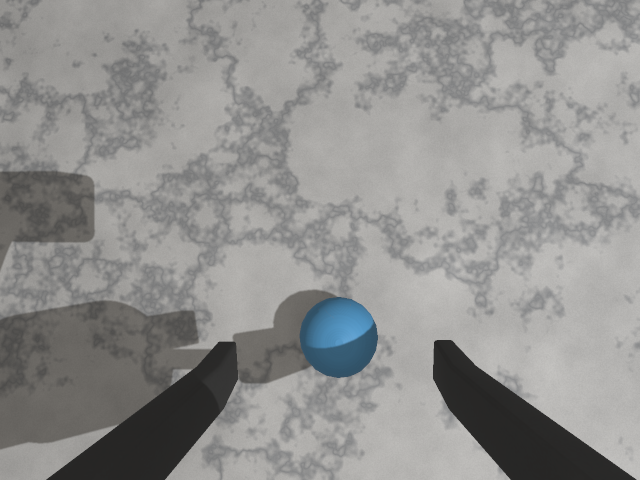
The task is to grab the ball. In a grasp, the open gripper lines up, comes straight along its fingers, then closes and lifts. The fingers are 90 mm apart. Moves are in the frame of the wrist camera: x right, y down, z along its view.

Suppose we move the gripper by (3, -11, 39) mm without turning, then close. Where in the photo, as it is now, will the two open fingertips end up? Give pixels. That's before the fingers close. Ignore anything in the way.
(257, 319) and (416, 318)

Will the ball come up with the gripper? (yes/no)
yes
